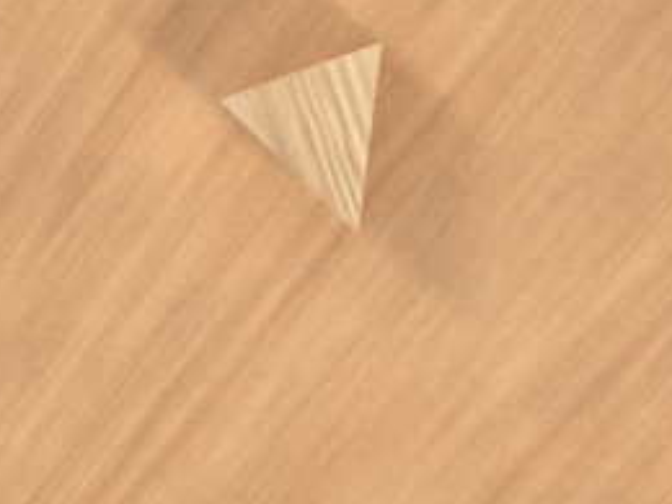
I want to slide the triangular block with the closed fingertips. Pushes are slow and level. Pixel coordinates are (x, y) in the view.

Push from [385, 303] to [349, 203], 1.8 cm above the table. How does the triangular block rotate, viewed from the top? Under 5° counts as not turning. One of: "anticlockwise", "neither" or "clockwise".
neither
